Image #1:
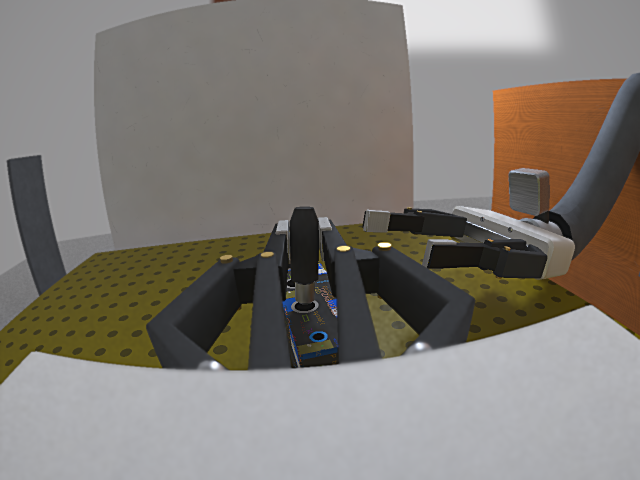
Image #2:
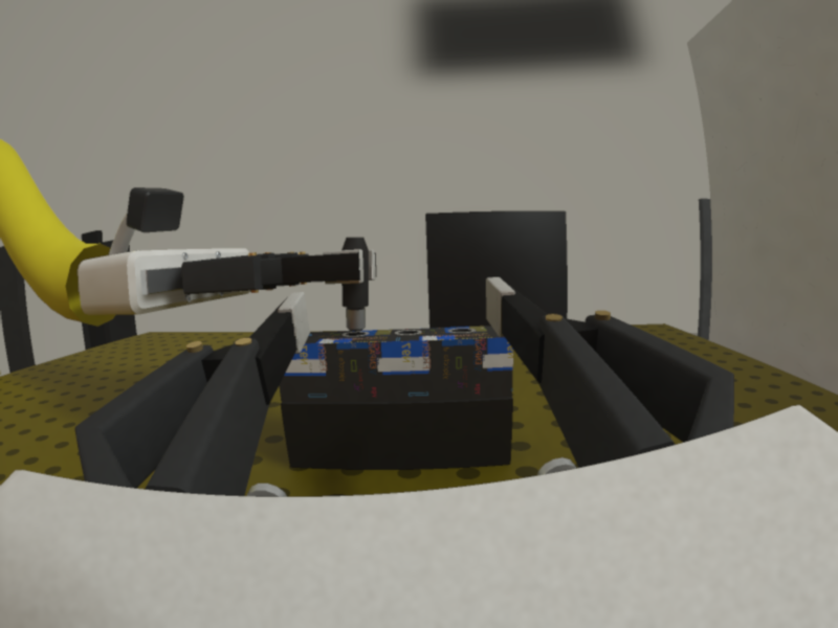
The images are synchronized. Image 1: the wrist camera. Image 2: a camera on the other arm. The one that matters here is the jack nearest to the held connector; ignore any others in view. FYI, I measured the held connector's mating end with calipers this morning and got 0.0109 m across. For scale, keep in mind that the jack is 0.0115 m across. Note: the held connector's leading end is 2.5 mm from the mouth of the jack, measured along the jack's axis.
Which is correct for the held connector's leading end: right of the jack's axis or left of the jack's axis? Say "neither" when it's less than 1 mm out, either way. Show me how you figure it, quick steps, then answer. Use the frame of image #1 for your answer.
Tip at (305, 301), jack at (304, 305)
Gap along the axis ≈ 2.5 mm
Pushed straight in, it lands at (305, 305)
Its miss has a component of 0.7 px right
Scale that way ≈ 1.8 px/mm
Offset = 0.7 / 1.8 = 0.4 mm
Answer: neither

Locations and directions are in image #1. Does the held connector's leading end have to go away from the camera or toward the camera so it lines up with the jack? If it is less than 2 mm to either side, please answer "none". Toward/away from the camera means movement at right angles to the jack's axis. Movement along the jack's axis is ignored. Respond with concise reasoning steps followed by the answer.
Image #1: tip at (305, 301), jack at (304, 305)
Image #2: tip at (355, 329), jack at (355, 333)
Let g be the gap along the axis, d the offset away from image #1's camera, and s the offset to the right in image #1
s ≈ 0.4 mm
In image #1 it looks 2.4 mm out along the axis: 0.86 g + 0.52 d = 2.4
In image #2 it looks 0.3 mm across the axis (right is positive): 0.94 d - 0.34 s = 0.3
Solving: g = 2.5 mm, d = 0.5 mm
Answer: none

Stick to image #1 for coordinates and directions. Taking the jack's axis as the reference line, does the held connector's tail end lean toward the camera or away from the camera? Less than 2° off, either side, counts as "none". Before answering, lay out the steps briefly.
If it were straight, the held connector would be seen about 60° from end-on
It's seen about 64° from end-on
Its tail end leans 64 - 60 = 4° away from the camera, so its tip points toward the camera
Answer: Away

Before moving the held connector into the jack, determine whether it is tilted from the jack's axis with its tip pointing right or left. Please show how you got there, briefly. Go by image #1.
Tip at (305, 301)
50 mm back along its center line: (304, 211)
If it were straight, that would be at (297, 212)
The difference has a component of 6.7 px right
At about 2.01 px/mm, that's 6.7 / 2.01 = 3.3 mm
Its tail end leans asin(3.3 / 50) = 4° that way, so its tip points left
Answer: Left
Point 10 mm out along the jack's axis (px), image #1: (303, 290)
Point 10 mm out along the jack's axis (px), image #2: (354, 316)
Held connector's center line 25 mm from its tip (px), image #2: (355, 285)
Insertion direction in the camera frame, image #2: [0.04, 0.99, 0.14]
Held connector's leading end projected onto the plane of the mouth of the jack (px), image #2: (356, 334)
